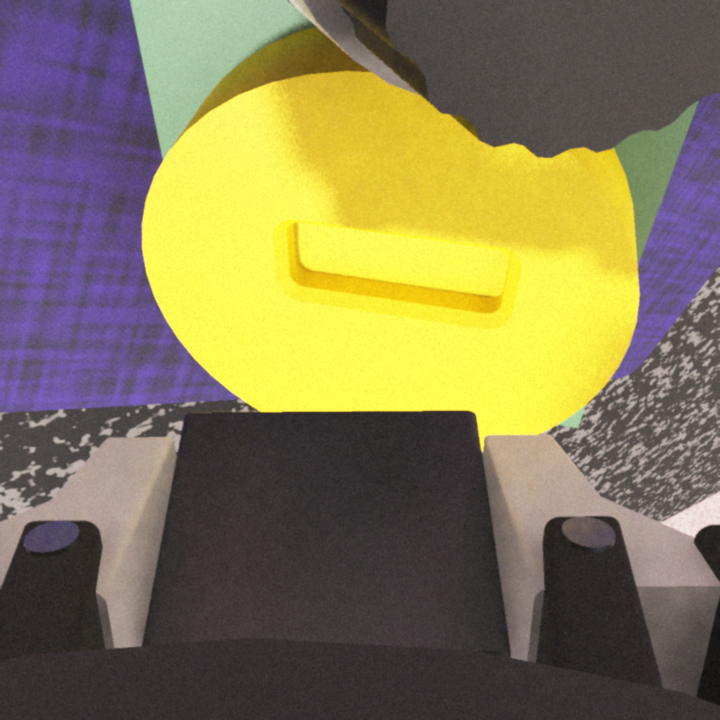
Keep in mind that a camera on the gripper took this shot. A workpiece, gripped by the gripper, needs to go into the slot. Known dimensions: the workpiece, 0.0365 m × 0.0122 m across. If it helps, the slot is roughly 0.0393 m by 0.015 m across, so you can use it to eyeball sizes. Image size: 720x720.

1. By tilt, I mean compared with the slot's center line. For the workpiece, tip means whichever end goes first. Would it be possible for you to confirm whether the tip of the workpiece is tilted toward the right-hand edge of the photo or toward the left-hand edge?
It is tilted toward the left-hand edge.
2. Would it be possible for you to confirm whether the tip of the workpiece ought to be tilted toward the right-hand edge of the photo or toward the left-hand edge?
It ought to be tilted toward the right-hand edge.
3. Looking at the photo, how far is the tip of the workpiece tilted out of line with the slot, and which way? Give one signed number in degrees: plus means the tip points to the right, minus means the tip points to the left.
-12.0°
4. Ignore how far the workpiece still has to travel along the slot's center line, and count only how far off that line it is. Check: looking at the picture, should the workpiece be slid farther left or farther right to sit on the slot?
Farther right
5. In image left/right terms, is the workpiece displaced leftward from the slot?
Yes
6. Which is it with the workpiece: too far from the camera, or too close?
Too close to the camera, 8.5 mm.
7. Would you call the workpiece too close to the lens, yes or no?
Yes
